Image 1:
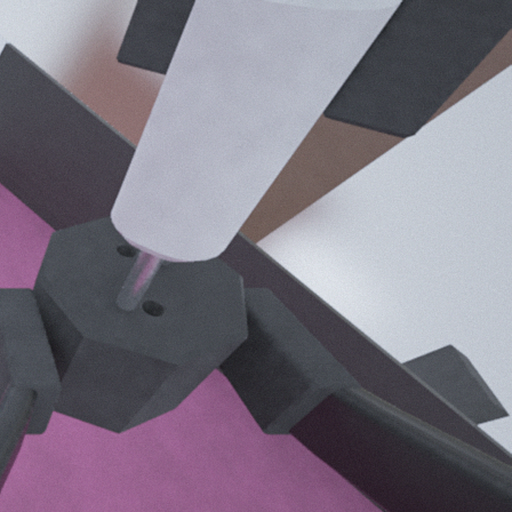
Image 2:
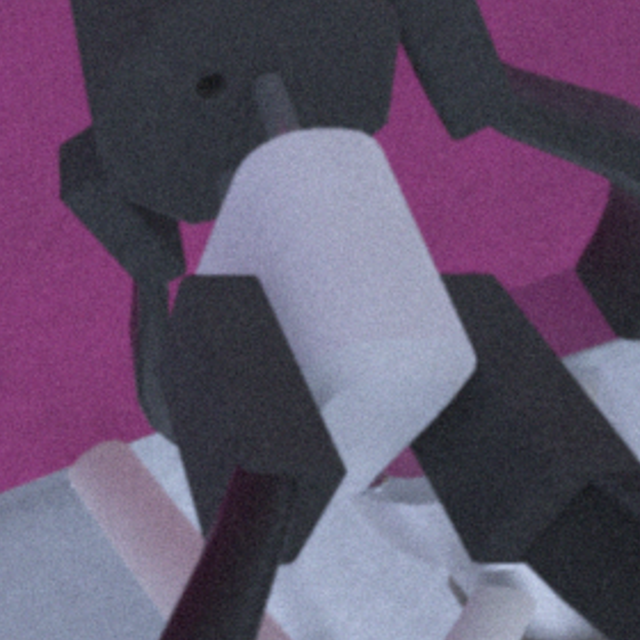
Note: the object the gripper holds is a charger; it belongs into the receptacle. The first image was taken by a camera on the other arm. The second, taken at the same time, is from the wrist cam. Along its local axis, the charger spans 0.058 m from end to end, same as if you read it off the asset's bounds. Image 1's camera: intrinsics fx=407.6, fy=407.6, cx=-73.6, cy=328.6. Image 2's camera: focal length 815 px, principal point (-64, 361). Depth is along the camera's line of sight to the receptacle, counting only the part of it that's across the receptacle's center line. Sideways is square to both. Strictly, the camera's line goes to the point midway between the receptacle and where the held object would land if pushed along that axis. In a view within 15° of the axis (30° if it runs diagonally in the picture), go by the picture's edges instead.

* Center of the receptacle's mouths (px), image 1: (139, 276)
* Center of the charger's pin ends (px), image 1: (143, 281)
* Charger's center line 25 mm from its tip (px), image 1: (198, 183)
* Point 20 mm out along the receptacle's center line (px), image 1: (181, 202)
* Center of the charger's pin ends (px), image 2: (246, 133)
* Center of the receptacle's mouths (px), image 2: (239, 126)
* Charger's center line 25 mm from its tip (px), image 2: (282, 248)
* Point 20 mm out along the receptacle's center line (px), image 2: (270, 214)
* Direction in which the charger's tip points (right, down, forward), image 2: [0.01, -0.82, 0.57]
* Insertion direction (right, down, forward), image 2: [-0.01, -0.81, 0.58]
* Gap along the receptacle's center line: 0 mm
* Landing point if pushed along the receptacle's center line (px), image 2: (245, 132)
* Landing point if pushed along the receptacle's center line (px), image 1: (143, 282)

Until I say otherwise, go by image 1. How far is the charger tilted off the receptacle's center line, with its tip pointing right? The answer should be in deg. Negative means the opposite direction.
1

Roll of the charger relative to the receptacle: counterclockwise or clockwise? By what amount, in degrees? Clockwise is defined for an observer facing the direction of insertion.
42 deg clockwise

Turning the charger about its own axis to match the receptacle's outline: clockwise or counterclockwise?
Counterclockwise

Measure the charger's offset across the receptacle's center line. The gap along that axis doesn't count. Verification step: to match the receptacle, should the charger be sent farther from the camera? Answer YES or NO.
YES

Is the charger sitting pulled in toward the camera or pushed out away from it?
Pulled in toward the camera, 1 mm.

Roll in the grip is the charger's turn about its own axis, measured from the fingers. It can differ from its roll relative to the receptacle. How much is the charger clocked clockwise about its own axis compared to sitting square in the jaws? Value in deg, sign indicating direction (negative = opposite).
0
